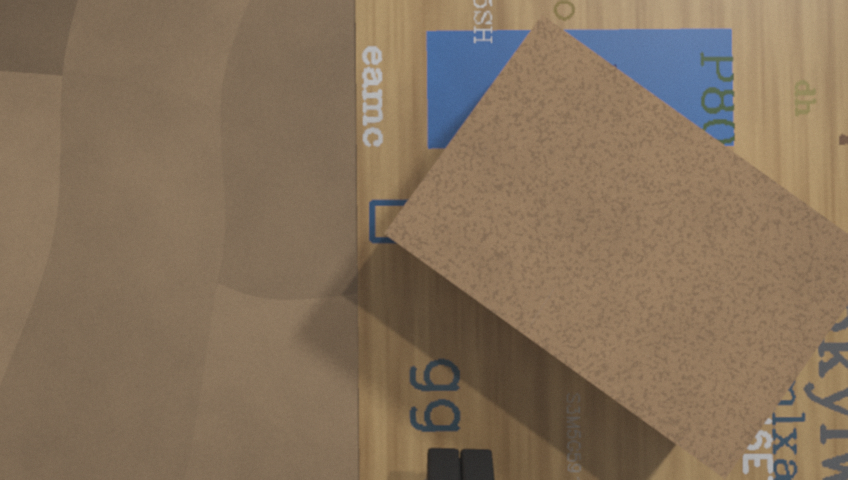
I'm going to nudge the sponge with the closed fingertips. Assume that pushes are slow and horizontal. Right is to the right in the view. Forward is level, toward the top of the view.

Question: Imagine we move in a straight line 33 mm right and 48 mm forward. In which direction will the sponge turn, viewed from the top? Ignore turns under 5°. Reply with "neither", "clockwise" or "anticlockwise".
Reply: neither

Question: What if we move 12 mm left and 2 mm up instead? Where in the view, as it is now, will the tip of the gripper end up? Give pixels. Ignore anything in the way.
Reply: (404, 479)

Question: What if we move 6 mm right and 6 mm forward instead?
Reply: (482, 449)

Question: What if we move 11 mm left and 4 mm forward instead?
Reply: (409, 458)
